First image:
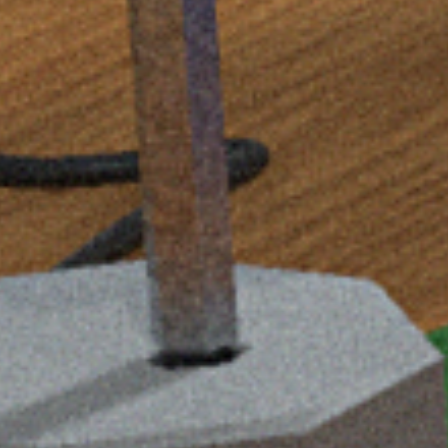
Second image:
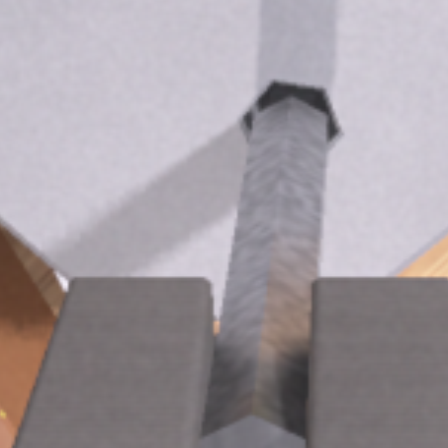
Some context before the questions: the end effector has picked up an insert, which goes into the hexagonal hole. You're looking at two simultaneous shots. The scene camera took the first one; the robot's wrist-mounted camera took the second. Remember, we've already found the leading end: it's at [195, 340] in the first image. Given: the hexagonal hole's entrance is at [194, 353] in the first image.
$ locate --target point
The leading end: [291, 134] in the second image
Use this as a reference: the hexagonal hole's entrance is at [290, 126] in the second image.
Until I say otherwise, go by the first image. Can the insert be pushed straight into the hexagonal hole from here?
No. Roll the insert 20 degrees anticlockwise, as seen from its tail end. Then slide it straight in.
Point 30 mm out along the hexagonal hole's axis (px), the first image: [169, 15]
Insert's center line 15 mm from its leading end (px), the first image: [183, 173]
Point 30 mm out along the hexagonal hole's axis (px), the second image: [272, 280]
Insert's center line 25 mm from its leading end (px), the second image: [276, 261]
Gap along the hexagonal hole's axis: 0.0012 m
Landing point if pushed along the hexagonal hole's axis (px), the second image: [291, 129]
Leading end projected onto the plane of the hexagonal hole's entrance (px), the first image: [196, 353]

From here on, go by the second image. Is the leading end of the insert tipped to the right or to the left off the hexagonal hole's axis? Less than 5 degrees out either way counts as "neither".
neither
